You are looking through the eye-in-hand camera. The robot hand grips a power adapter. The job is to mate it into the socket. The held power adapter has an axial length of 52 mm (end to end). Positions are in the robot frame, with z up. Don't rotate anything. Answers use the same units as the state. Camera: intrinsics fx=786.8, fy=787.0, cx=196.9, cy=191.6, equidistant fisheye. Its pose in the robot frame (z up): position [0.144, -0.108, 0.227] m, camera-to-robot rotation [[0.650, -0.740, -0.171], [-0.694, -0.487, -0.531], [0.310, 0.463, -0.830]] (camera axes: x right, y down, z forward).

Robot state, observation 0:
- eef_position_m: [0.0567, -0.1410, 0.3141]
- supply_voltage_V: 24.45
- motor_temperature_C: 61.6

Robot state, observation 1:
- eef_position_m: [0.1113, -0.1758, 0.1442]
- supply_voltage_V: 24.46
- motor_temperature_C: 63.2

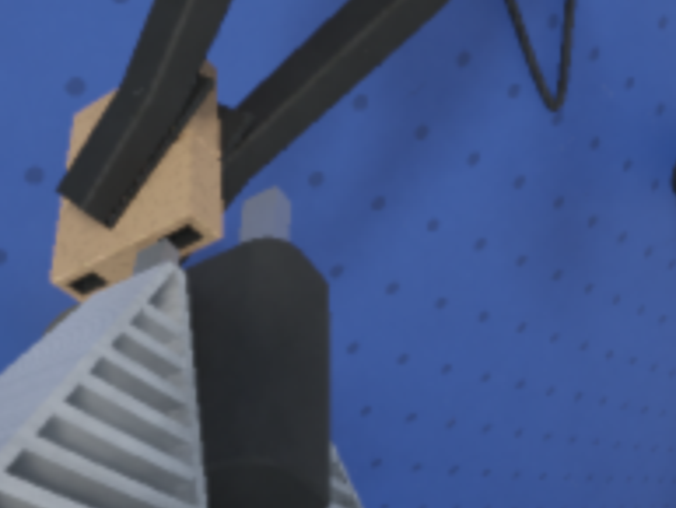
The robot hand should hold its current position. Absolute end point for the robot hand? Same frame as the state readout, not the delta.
[0.1113, -0.1758, 0.1442]
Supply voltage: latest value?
24.46 V
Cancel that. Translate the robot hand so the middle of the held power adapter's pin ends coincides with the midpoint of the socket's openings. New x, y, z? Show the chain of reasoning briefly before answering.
Now at [0.1113, -0.1758, 0.1442]
Move by [-0.0160, 0.0006, -0.0097]
x: 0.1113 - 0.0160 = 0.0953
y: -0.1758 + 0.0006 = -0.1752
z: 0.1442 - 0.0097 = 0.1345
Final answer: [0.0953, -0.1752, 0.1345]
